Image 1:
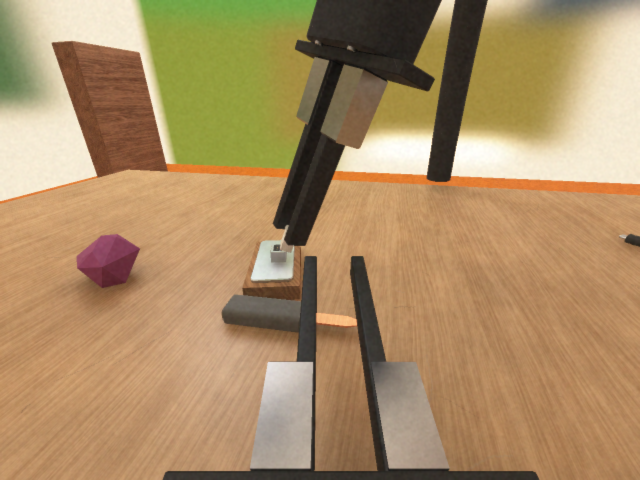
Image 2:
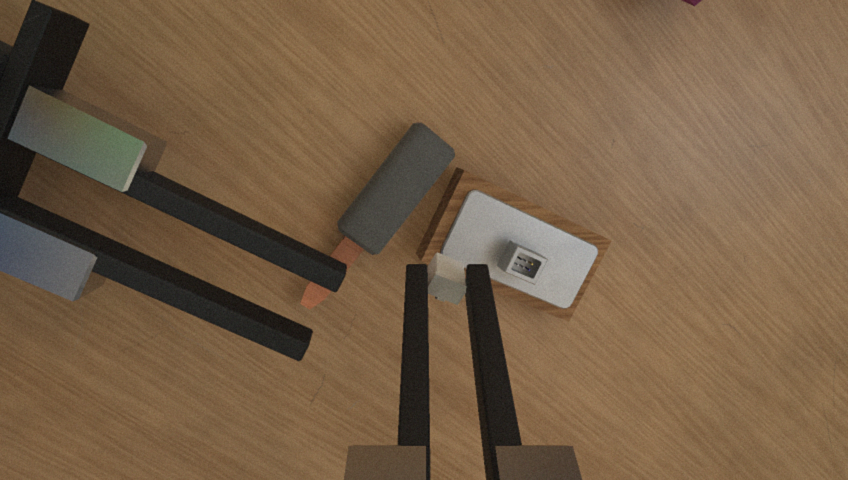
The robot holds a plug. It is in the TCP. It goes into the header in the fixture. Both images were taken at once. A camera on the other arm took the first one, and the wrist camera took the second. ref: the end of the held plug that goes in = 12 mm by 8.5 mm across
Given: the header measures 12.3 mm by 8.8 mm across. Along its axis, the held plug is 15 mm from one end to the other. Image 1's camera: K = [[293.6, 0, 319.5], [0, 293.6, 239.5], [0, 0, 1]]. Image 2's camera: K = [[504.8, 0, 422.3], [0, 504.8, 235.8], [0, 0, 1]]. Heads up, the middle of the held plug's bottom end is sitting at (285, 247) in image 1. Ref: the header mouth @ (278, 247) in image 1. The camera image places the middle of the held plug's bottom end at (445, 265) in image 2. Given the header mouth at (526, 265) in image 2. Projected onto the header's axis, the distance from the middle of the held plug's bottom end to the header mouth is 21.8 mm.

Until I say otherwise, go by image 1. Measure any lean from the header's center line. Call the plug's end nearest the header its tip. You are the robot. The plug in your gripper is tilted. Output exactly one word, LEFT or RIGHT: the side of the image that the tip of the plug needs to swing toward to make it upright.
RIGHT
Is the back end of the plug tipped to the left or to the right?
right
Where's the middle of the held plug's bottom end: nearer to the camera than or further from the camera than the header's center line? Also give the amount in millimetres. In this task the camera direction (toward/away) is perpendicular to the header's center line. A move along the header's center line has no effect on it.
43.6 mm nearer
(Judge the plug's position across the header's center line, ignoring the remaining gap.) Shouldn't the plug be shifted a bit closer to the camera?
No
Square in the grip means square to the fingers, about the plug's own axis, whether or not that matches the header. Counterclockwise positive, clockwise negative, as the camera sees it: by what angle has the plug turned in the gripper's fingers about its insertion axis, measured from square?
-26°
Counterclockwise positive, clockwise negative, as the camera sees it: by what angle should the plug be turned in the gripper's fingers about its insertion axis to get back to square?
26°
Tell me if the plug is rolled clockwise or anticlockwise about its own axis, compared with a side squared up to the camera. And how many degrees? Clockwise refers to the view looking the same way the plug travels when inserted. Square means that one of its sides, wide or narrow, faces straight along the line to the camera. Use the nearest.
Unclear from this view: somewhere between 1° clockwise and 29° anticlockwise. I'd look again from closer, or from another side.
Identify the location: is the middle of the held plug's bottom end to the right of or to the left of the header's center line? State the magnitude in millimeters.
5.9 mm right
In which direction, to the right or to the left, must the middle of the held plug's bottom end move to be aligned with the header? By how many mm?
5.9 mm left
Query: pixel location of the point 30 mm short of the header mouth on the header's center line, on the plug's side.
(275, 216)
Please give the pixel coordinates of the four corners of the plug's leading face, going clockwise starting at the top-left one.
(280, 242), (291, 245), (291, 253), (279, 250)
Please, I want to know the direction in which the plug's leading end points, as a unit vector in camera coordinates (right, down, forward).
[-0.35, 0.83, 0.42]
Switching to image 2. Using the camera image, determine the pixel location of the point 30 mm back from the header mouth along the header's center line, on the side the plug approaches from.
(556, 287)
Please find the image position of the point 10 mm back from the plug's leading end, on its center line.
(446, 281)
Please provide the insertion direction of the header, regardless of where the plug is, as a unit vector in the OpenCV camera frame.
[-0.20, -0.23, 0.95]
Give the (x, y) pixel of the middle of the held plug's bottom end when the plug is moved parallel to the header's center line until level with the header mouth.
(432, 250)
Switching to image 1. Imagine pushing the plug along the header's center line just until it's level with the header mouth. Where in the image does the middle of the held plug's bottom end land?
(287, 272)
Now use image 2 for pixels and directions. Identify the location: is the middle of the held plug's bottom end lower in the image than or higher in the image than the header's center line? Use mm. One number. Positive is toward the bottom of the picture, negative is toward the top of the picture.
-9.3
